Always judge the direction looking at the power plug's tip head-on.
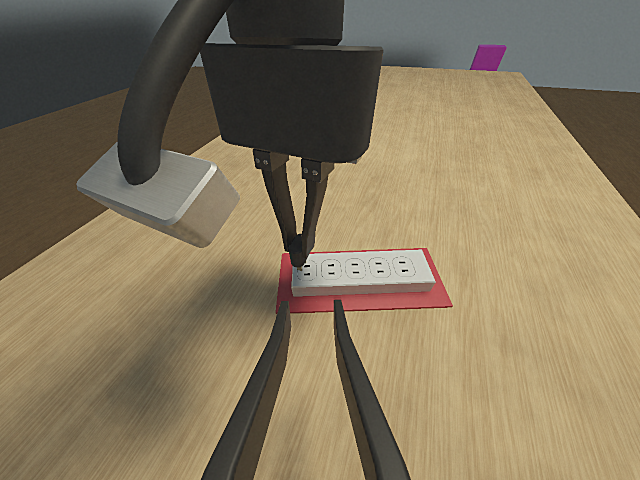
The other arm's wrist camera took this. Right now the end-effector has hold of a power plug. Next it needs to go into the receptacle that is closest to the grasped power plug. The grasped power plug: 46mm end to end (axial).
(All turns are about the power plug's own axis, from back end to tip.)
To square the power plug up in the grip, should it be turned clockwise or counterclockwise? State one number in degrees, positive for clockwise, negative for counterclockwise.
-4.0
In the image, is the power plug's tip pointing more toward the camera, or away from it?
away
